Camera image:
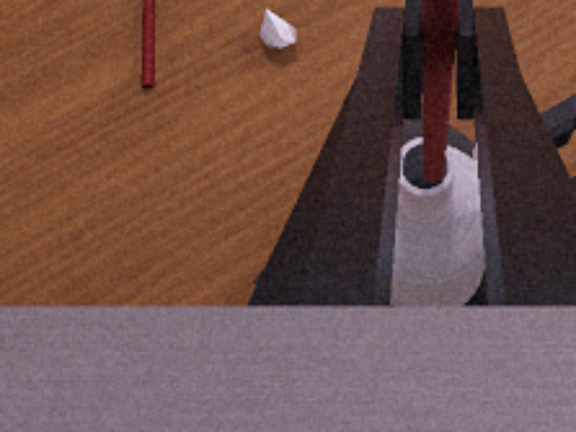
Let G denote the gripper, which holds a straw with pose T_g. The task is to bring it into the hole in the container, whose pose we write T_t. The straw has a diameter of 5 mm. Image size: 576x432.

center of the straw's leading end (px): [433, 171]
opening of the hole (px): [425, 166]
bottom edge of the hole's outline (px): [425, 189]
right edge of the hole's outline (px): [448, 166]
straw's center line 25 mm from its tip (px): [434, 145]
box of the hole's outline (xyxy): [401, 143, 448, 189]
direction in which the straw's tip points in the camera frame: [-0.01, 0.36, 0.93]
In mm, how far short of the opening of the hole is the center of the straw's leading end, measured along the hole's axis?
Hard to tell from nearly end-on: probably 0 to 7 mm. A side view would help.
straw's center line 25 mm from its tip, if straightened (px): [433, 141]
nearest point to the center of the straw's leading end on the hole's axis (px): [425, 165]
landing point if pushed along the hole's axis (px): [433, 171]
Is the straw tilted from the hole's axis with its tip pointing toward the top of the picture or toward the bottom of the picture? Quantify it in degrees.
2° up
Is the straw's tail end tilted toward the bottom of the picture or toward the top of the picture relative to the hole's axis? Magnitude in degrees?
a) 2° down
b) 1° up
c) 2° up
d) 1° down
a
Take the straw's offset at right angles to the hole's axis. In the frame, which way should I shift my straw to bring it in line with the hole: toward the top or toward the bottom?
top
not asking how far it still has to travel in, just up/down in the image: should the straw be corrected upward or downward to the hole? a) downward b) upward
b
